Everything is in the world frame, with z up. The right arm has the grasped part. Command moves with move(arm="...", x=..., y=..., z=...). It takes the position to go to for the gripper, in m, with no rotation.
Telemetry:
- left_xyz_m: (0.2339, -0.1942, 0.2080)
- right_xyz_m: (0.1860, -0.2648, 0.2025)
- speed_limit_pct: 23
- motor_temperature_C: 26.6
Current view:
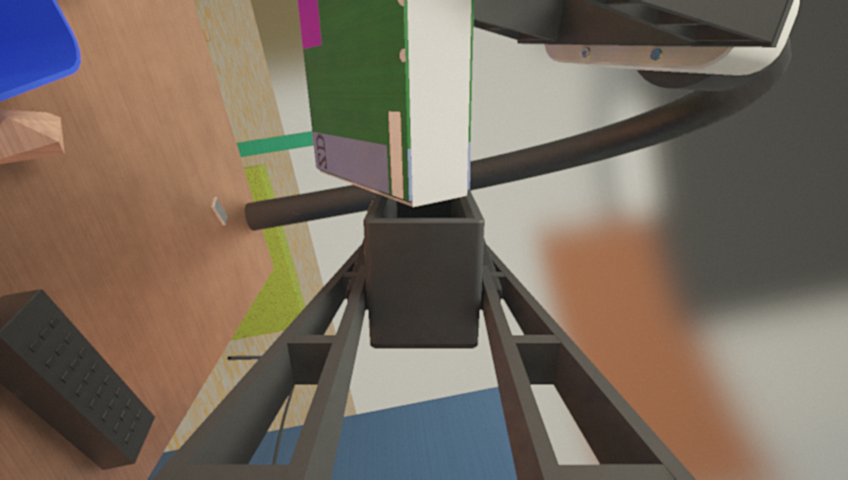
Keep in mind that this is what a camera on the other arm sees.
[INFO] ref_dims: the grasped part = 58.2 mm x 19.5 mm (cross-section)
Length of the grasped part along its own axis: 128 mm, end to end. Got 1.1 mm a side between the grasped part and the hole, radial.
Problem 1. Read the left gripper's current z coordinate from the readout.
0.2080
